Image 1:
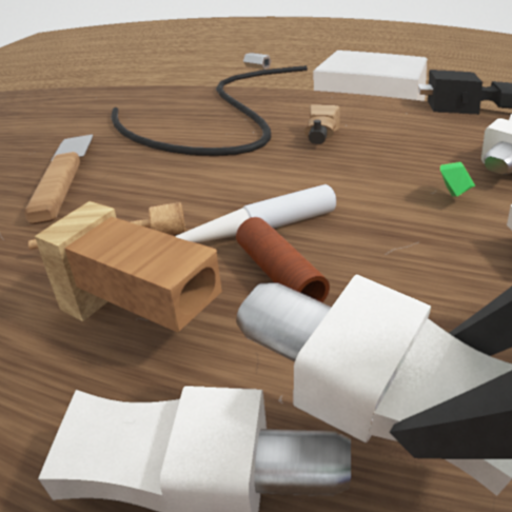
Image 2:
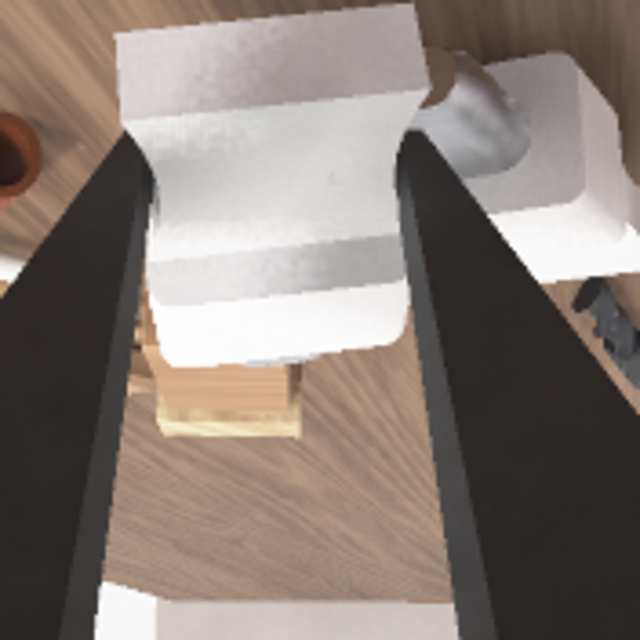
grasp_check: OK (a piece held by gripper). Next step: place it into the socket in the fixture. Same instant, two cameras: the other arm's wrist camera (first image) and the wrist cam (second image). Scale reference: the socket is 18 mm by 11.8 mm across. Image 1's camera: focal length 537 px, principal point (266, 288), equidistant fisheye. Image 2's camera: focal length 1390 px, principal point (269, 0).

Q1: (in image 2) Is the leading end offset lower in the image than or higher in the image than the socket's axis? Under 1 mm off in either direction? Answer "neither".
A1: lower
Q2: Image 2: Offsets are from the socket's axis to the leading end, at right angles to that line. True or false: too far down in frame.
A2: True
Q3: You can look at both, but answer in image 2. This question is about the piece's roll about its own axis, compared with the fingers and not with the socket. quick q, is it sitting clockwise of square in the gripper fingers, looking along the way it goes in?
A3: no
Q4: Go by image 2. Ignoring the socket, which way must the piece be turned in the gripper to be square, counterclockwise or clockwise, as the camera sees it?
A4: It must be turned clockwise in the gripper.
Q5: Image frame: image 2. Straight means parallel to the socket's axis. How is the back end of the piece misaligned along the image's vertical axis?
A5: Tilted up
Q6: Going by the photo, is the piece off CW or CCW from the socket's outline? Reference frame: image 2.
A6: It's off 8° CCW.
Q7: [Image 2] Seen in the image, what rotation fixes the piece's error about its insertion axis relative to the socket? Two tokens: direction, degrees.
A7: clockwise 8
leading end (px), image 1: (251, 304)
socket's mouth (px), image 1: (197, 290)
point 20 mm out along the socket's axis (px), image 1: (252, 311)
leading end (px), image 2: (276, 336)
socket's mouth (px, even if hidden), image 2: (215, 296)
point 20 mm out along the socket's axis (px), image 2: (207, 259)
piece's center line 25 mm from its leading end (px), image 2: (275, 263)
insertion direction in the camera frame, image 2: [0.02, 0.46, 0.89]
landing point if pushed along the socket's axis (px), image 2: (280, 381)
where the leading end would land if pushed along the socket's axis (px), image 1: (167, 274)
